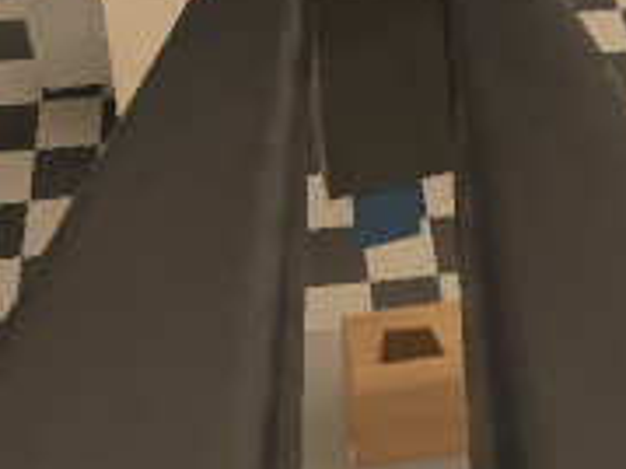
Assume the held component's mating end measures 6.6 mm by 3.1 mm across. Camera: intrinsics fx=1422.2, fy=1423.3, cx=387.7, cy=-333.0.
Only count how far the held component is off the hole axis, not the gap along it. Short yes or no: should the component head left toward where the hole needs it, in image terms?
No
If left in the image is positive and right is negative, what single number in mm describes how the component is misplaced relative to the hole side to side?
+2.3 mm
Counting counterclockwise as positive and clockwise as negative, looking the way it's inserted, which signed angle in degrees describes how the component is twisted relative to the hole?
6°
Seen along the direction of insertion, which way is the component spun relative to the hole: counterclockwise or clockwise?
It's spun counterclockwise.
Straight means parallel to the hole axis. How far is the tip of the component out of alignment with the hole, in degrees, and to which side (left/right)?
2 degrees, right
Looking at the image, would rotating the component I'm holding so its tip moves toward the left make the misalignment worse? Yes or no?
No
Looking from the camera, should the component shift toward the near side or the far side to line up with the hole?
Near side
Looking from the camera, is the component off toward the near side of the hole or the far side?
Far side
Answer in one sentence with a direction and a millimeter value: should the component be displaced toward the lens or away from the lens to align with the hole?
It should be displaced 4.4 mm toward the lens.
